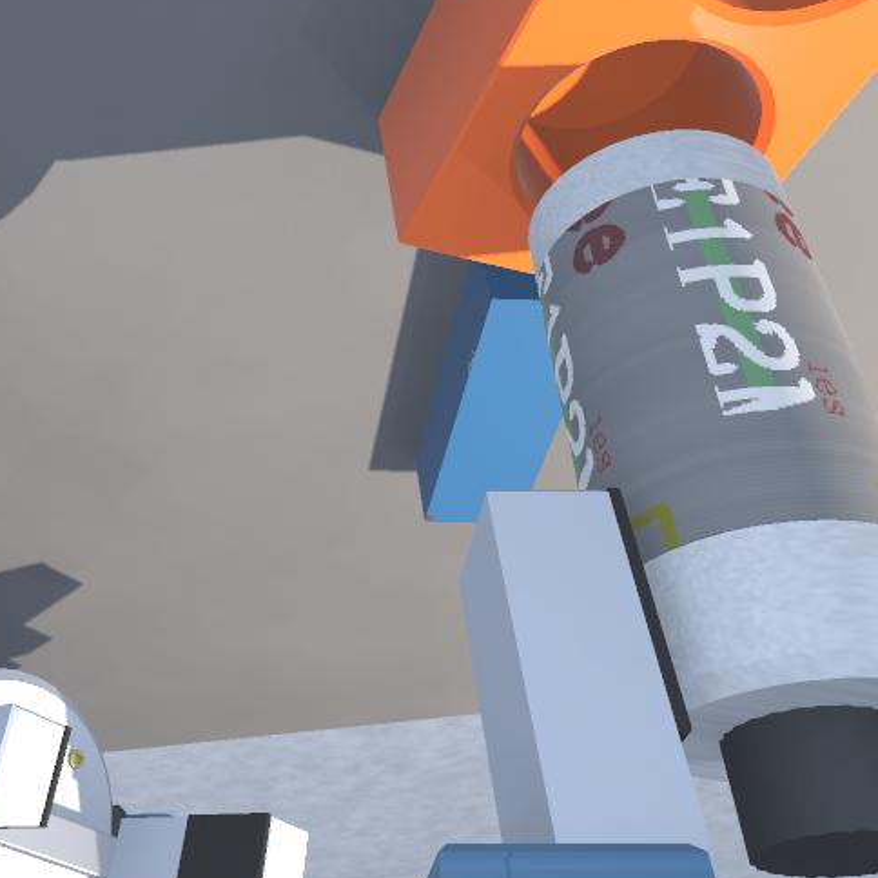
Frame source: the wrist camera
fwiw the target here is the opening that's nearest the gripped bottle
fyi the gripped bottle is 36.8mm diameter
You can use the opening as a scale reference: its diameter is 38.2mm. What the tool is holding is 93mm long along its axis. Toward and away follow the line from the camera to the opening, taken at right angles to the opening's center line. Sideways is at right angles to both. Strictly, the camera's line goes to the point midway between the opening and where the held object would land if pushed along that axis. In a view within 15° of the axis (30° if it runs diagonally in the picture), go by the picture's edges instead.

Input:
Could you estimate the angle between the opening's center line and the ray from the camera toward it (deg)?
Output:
41.7°

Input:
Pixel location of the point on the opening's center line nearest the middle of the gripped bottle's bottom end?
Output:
(660, 198)

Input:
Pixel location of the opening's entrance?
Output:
(639, 149)

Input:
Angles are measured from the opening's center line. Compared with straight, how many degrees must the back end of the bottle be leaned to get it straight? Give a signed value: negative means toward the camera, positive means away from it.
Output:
-2.5°

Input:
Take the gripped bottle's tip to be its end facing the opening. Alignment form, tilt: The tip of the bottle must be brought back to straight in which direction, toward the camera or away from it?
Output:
The tip must be brought back 2.5° away from the camera.

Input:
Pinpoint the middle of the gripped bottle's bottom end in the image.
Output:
(647, 213)

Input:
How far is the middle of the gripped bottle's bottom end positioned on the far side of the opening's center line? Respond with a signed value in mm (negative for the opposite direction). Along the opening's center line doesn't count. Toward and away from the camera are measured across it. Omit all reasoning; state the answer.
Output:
+2

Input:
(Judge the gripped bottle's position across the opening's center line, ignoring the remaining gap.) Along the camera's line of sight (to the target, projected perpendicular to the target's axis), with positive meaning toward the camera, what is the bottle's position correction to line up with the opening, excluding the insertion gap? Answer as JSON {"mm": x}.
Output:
{"mm": 2}

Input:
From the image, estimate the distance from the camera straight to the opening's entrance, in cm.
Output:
19.0 cm

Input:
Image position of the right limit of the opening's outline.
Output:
(762, 97)

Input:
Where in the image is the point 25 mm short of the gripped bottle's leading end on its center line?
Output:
(686, 338)

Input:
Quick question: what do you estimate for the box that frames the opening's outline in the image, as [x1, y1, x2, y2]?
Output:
[519, 45, 765, 237]

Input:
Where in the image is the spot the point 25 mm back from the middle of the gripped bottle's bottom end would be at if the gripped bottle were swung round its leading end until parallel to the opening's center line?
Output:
(695, 330)

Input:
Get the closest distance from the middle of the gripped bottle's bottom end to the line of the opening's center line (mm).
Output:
3 mm
